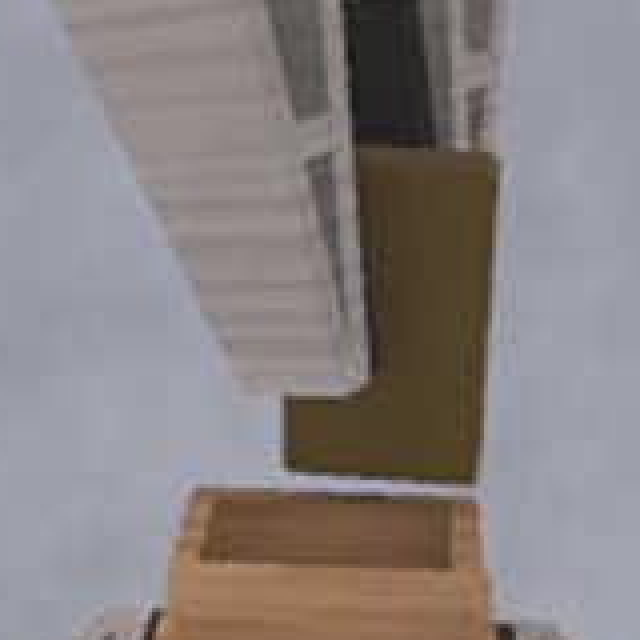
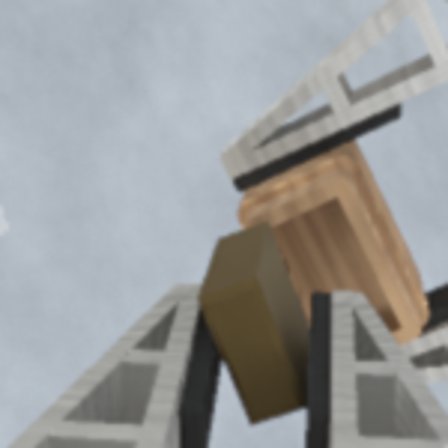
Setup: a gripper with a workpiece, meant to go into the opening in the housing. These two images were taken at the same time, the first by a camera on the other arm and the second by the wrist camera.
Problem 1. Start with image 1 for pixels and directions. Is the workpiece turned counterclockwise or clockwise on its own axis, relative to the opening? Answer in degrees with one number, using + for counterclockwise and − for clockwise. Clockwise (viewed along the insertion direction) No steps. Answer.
-6
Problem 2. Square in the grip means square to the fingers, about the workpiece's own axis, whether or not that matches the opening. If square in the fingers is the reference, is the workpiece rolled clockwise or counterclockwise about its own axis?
counterclockwise
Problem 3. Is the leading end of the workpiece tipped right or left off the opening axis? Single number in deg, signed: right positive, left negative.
0
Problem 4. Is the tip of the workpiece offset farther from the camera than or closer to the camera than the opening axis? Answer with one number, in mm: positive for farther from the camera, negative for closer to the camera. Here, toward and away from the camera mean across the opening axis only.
7.5
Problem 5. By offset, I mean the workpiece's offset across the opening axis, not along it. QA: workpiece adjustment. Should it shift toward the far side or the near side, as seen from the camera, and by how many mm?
Near side, 7.5 mm
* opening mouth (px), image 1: [330, 533]
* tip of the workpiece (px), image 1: [384, 466]
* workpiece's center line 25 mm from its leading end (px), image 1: [392, 162]
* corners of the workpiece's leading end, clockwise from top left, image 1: [305, 446], [471, 459], [467, 487], [294, 474]
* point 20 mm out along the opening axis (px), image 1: [334, 288]
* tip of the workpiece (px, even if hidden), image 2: [265, 283]
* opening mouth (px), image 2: [333, 280]
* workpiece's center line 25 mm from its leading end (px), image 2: [253, 354]
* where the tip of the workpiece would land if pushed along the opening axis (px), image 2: [266, 277]
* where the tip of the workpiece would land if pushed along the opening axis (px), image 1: [383, 491]
